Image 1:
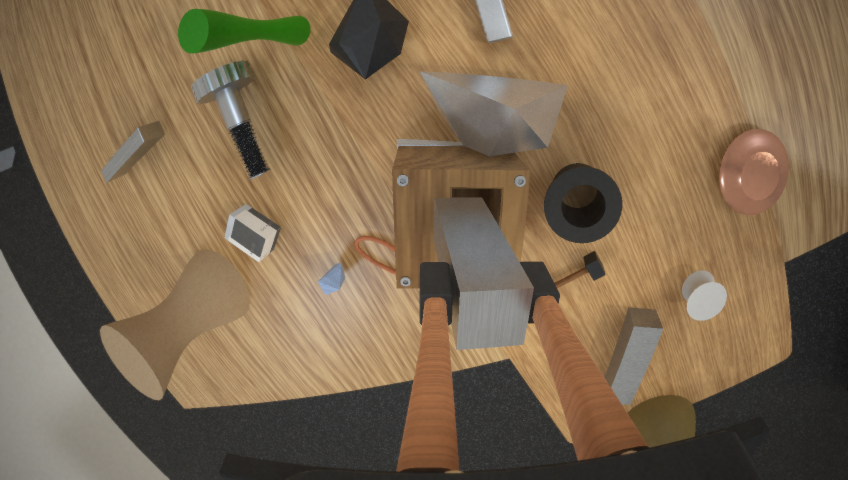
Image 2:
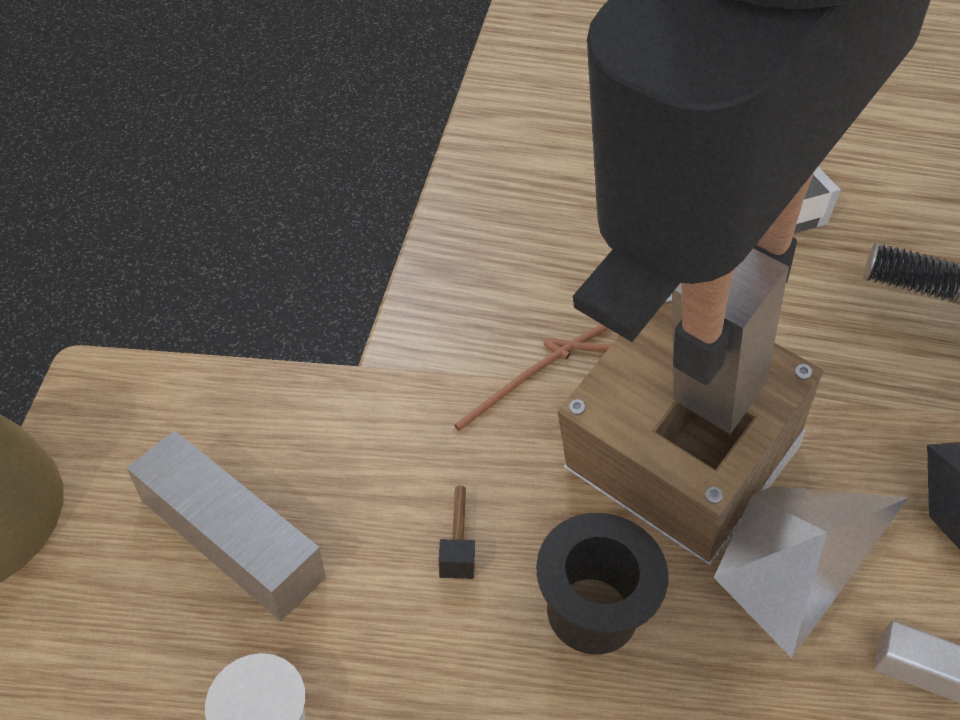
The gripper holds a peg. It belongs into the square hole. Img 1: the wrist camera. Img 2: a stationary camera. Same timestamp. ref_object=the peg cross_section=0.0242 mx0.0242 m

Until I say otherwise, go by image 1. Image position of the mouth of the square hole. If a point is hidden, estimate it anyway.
x=476, y=212

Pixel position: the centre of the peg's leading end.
x=457, y=219

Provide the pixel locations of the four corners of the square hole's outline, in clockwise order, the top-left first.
x=452, y=188, x=502, y=189, x=498, y=234, x=450, y=234

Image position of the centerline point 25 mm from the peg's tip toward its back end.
x=465, y=241

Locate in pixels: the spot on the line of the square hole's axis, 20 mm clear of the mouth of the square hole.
x=481, y=228

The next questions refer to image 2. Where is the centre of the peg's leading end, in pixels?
x=719, y=391

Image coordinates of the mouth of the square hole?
x=704, y=423

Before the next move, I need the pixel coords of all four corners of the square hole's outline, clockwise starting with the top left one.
x=694, y=379, x=755, y=415, x=715, y=468, x=654, y=430

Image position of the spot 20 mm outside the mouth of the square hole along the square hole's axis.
x=708, y=399

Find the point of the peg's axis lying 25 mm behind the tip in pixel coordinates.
x=722, y=363

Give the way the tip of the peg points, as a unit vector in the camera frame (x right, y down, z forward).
[0.18, 0.43, 0.88]

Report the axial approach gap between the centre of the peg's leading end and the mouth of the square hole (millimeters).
7.7

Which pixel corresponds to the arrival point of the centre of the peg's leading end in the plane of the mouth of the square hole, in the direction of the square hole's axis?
x=718, y=401

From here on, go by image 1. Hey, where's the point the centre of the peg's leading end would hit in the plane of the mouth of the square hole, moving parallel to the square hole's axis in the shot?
x=456, y=213

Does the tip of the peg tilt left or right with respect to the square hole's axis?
left

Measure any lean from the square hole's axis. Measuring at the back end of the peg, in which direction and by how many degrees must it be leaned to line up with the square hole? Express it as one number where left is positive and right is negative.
+4°

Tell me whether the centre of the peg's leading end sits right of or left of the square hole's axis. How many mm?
10.4 mm left

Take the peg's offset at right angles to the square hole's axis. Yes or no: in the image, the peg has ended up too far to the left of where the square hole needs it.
Yes

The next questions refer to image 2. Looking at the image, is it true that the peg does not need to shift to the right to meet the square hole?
Yes

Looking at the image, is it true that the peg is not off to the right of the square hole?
No
